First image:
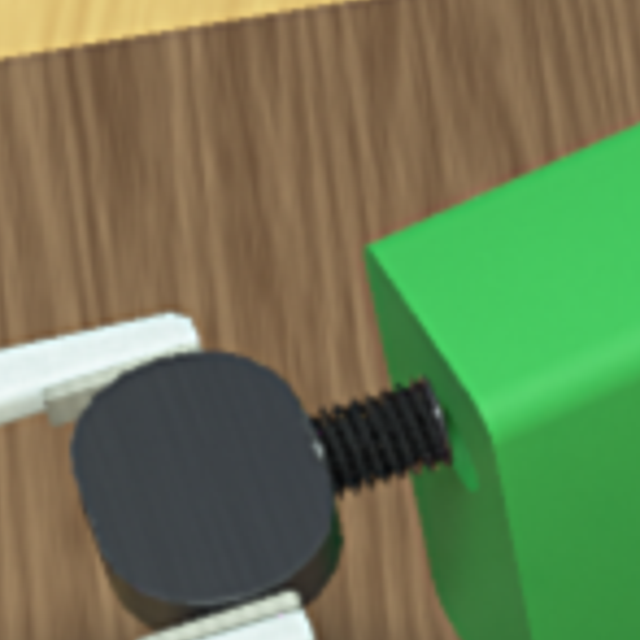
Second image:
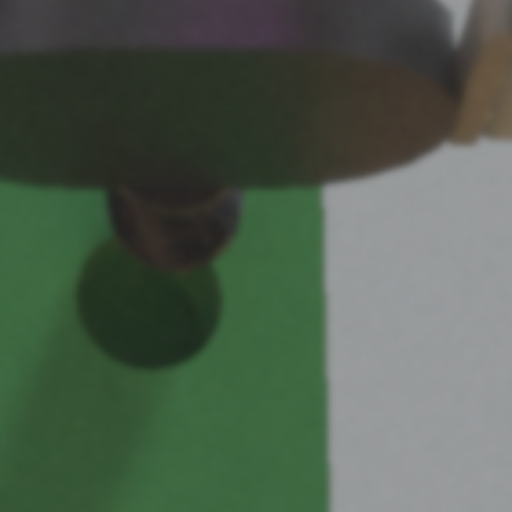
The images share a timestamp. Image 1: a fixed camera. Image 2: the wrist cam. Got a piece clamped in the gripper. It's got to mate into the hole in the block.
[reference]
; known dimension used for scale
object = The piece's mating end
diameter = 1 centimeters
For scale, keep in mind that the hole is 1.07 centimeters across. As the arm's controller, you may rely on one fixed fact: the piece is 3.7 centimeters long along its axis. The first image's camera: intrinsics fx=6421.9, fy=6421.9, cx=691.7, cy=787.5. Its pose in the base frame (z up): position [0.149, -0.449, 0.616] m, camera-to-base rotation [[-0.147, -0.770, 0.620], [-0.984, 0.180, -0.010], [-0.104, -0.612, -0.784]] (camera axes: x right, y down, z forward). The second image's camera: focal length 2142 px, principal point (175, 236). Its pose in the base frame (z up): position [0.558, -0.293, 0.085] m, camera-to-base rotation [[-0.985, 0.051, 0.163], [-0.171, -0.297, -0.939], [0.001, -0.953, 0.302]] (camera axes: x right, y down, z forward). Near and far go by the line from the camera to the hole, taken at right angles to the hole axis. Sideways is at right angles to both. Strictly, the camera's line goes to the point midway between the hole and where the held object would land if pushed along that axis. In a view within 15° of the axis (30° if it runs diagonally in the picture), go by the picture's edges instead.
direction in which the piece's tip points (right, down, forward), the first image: [0.94, -0.31, 0.12]

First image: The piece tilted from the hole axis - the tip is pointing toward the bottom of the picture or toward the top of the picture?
down

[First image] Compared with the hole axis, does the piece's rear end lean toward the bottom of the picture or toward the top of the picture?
up
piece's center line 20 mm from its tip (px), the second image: (175, 107)

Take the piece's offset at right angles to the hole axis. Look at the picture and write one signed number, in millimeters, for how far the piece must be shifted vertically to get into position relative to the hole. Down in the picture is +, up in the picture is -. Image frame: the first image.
+2.9 mm

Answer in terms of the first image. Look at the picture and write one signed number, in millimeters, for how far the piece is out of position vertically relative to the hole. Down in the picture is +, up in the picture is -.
-2.9 mm
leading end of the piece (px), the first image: (439, 419)
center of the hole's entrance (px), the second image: (149, 298)
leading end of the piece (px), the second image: (175, 209)
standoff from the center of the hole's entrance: 1.5 mm
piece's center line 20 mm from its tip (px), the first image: (250, 479)
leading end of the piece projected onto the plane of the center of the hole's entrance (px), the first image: (452, 413)
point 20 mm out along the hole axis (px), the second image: (195, 212)

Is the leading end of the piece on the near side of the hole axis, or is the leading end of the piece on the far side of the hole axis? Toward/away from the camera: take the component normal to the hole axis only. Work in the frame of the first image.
near side
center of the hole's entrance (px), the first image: (454, 444)
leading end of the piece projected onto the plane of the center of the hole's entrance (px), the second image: (172, 215)

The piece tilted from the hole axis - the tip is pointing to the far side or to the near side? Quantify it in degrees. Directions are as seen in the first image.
near side, 5.5 degrees

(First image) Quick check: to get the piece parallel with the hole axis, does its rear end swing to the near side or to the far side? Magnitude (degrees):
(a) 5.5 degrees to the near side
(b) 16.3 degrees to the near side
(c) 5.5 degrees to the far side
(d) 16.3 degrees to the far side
a
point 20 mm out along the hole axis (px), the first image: (277, 525)
